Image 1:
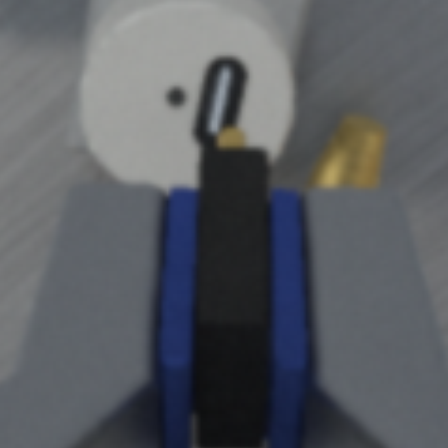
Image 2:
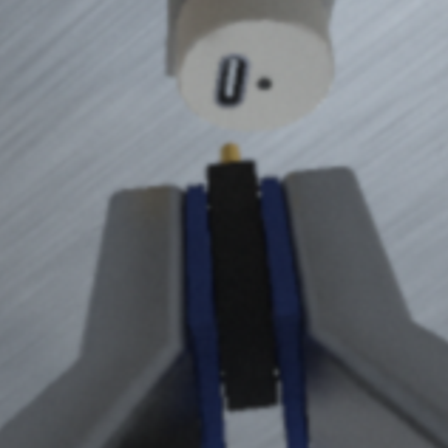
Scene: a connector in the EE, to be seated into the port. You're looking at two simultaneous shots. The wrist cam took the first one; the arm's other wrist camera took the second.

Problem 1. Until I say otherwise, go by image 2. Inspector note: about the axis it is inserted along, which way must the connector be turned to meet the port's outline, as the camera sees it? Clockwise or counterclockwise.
clockwise
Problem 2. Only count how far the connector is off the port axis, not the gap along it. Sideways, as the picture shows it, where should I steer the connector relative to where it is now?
Further right
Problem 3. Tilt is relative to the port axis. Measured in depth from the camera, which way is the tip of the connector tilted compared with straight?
Away from the camera
